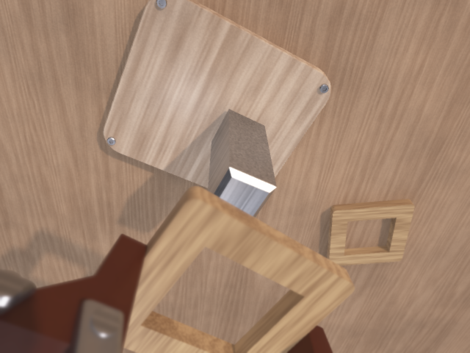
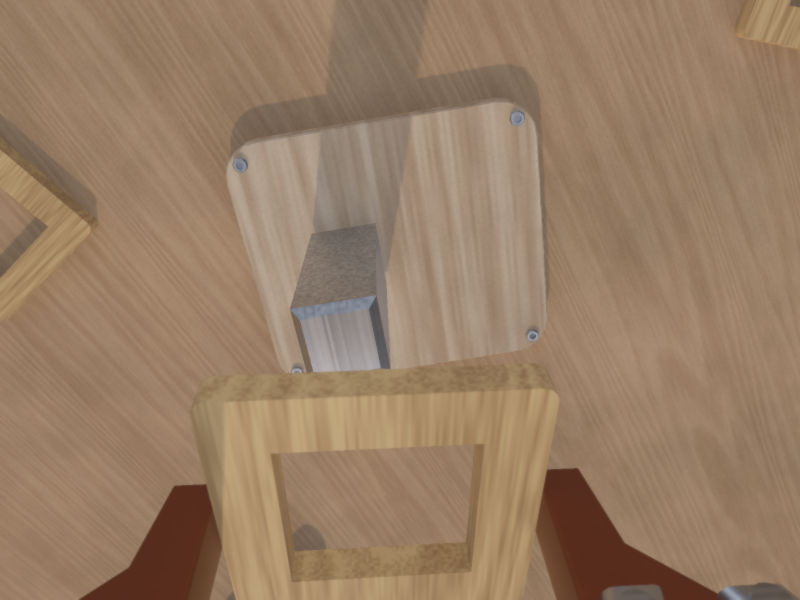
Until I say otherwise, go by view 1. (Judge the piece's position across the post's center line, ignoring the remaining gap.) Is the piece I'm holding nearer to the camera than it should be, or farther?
It's nearer than it should be.
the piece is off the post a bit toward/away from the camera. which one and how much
toward, 4.7 mm
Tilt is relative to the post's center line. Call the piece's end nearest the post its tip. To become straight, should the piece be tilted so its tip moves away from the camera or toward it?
It should be tilted so its tip moves toward the camera.
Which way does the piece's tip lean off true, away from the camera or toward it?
Away
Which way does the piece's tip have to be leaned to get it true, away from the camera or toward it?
Toward
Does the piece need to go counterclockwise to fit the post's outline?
Yes
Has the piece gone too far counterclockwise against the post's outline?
No
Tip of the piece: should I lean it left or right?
Right.
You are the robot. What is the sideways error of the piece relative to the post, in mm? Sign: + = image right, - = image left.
-6.3 mm
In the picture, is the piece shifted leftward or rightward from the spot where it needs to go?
It's shifted leftward.
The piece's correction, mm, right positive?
6.3 mm
